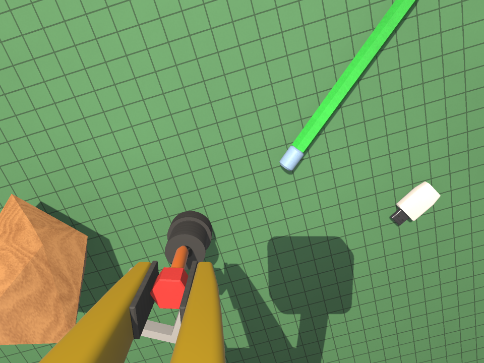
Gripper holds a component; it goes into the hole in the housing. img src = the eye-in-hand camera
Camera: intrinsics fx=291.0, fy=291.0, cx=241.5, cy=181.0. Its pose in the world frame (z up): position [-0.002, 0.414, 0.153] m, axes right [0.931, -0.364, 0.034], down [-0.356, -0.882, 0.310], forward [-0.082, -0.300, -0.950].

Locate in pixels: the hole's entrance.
(185, 252)
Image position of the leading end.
(183, 248)
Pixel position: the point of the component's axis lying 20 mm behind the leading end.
(176, 273)
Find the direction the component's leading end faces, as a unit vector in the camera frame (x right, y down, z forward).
[-0.03, -0.31, 0.95]
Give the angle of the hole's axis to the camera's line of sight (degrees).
33°
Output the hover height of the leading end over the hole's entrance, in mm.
3.0 mm
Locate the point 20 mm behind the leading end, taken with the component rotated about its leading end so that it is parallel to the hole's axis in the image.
(176, 273)
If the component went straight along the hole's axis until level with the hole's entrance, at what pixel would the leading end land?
(184, 245)
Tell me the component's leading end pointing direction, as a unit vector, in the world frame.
[0.00, 0.00, -1.00]
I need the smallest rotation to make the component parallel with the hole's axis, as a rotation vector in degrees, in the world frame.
[0, 0, 0]
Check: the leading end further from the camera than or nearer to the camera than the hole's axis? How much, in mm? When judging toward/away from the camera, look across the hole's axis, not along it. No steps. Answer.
nearer, 3.7 mm
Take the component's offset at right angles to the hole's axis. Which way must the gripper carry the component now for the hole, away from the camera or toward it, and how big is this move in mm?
Away from the camera, 3.7 mm.
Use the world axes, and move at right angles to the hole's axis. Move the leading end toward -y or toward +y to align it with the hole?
-y
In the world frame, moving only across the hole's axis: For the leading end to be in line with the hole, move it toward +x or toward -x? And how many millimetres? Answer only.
-x, 1.3 mm
